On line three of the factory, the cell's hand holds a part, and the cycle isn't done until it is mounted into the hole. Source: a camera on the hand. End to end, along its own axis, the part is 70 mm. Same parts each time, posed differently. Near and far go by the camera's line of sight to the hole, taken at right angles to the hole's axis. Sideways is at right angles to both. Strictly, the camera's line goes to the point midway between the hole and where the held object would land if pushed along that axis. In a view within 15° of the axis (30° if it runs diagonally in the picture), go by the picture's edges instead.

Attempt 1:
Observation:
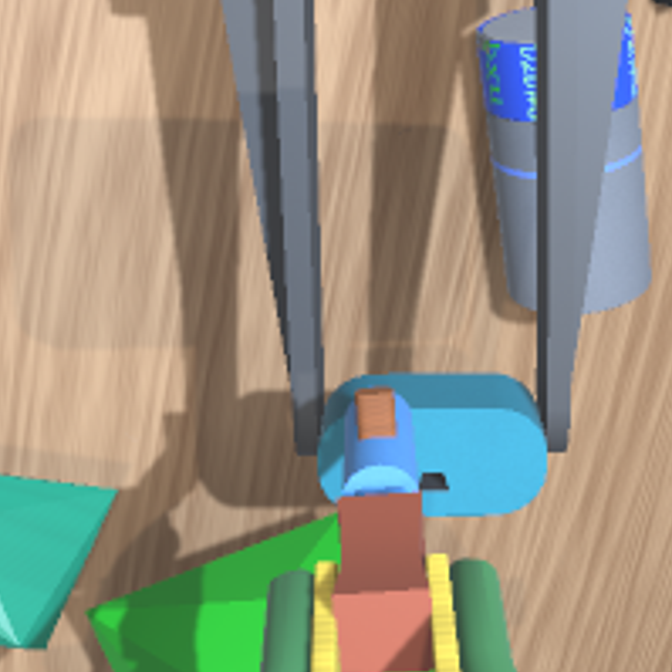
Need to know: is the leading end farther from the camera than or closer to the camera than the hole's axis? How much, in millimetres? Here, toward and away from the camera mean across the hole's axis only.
Closer, 18.1 mm
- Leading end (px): (377, 394)
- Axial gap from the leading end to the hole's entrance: 8.2 mm

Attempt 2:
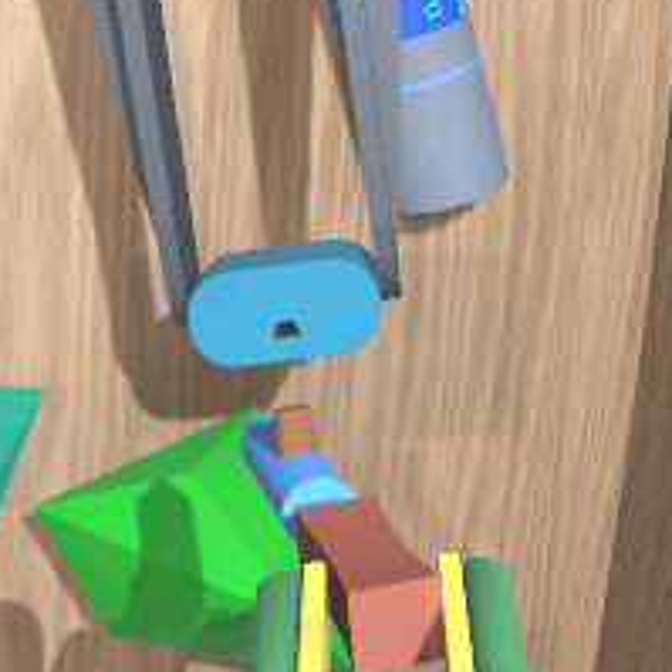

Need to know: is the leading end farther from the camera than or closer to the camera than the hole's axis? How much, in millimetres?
Closer, 3.0 mm
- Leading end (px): (259, 423)
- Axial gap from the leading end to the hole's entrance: 56.7 mm

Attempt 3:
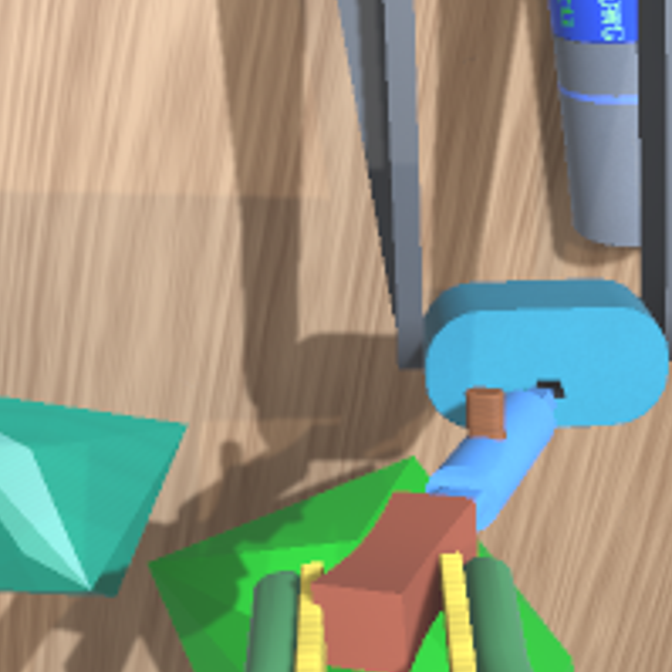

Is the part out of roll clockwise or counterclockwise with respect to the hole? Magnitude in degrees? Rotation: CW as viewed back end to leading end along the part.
Counterclockwise, 2°

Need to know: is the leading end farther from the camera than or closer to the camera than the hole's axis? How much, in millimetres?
Closer, 0.9 mm
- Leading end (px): (541, 395)
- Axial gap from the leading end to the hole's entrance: 3.8 mm

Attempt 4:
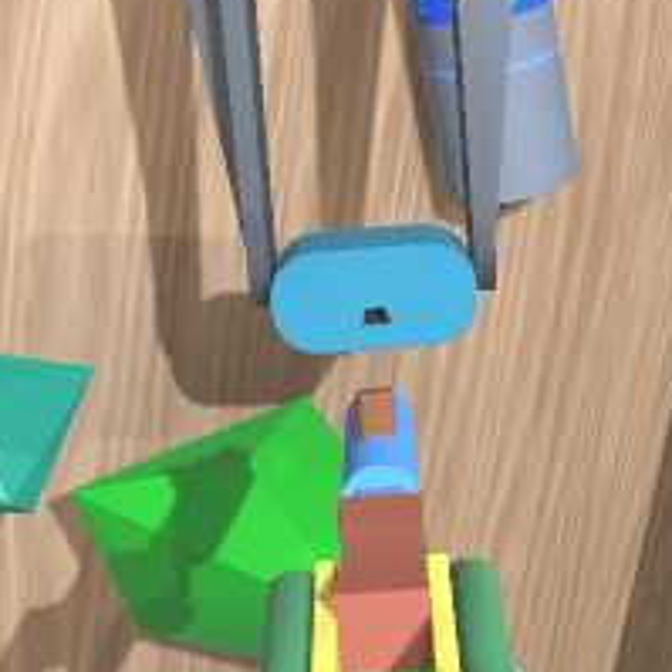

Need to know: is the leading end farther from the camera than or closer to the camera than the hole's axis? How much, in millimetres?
0.0 mm
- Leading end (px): (377, 394)
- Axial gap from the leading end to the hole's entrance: 40.1 mm

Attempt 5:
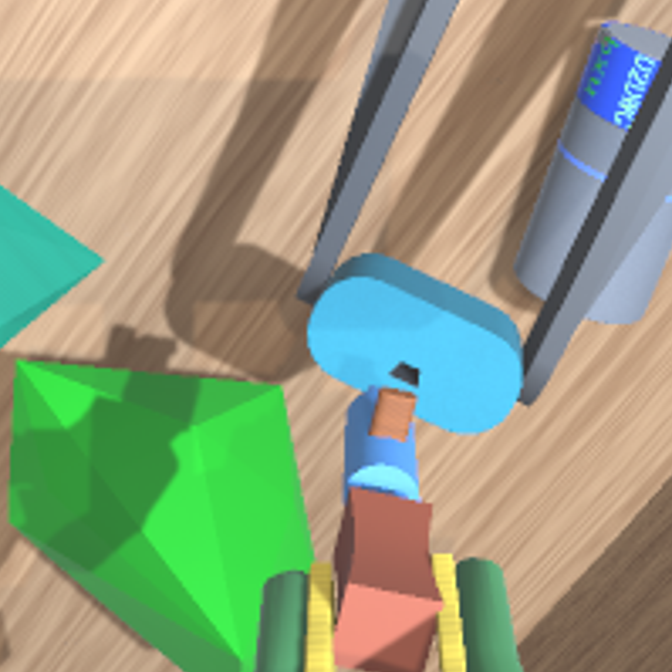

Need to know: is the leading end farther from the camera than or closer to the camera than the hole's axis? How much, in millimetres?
Closer, 3.3 mm
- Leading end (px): (378, 394)
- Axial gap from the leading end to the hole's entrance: 21.7 mm

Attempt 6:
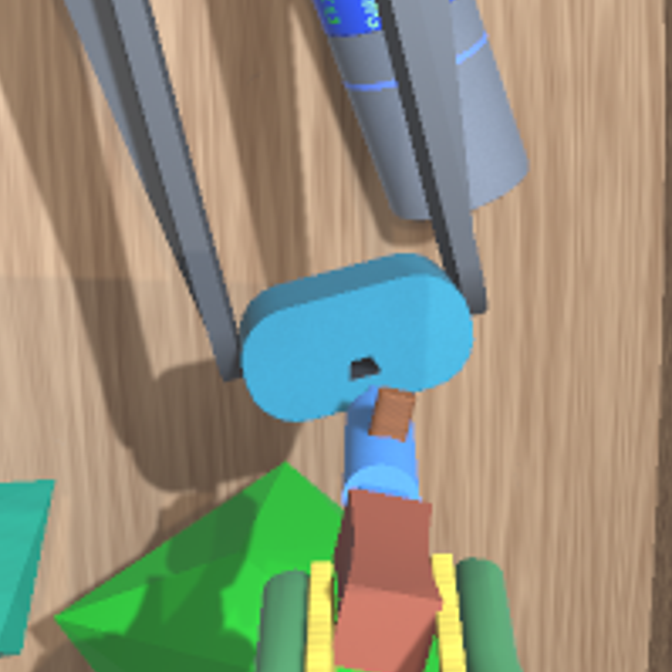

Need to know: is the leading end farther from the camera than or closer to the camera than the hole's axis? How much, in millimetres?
Farther, 1.0 mm
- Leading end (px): (378, 394)
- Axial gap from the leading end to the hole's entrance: 11.2 mm

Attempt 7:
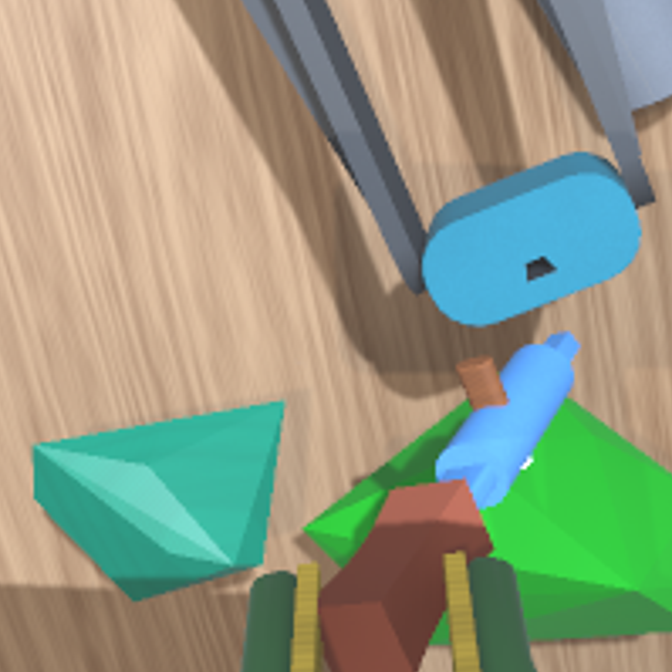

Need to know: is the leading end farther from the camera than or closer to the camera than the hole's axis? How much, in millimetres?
Farther, 1.5 mm
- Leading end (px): (562, 340)
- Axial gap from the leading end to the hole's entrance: 30.2 mm

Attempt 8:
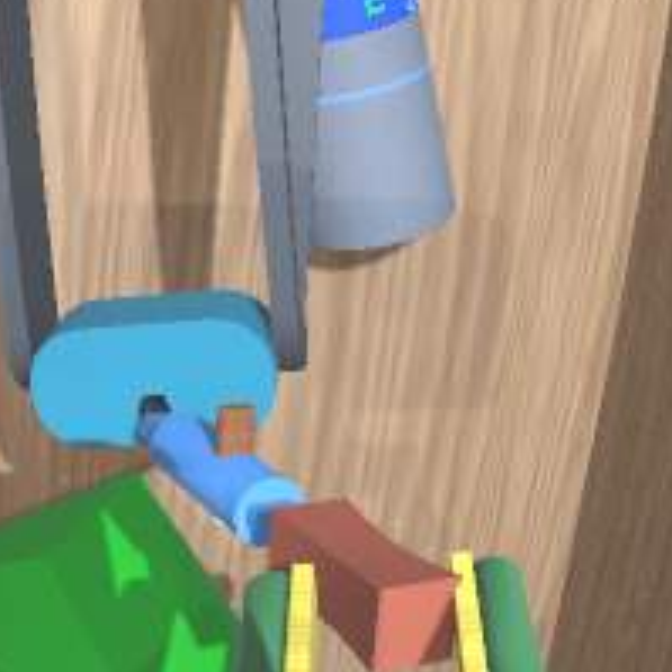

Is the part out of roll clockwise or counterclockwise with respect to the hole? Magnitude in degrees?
Clockwise, 11°

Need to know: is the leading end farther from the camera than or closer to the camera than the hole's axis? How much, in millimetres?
Farther, 0.6 mm
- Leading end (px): (153, 421)
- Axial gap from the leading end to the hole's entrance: 4.2 mm
